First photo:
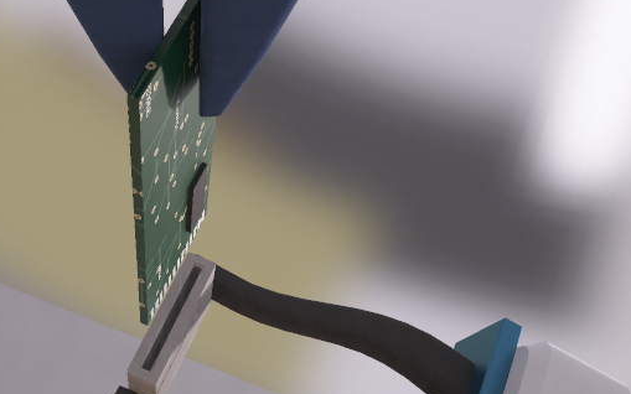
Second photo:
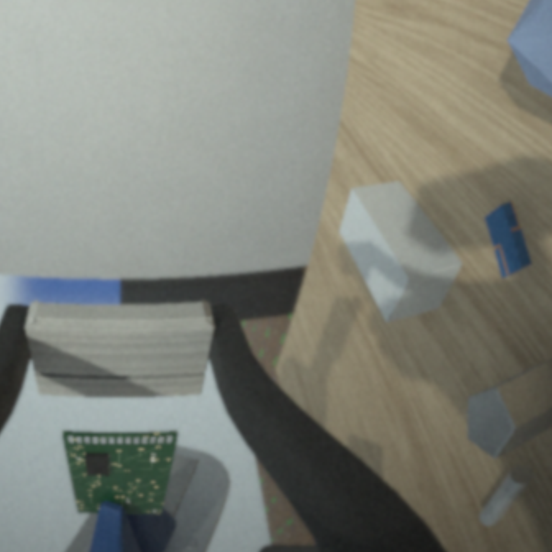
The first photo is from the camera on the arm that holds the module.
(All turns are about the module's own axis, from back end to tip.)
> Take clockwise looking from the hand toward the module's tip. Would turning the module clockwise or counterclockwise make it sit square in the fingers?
Counterclockwise
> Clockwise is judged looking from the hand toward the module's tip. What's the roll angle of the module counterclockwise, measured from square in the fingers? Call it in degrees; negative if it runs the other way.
-24.5
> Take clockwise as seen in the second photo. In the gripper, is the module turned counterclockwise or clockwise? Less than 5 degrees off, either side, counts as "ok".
Counterclockwise
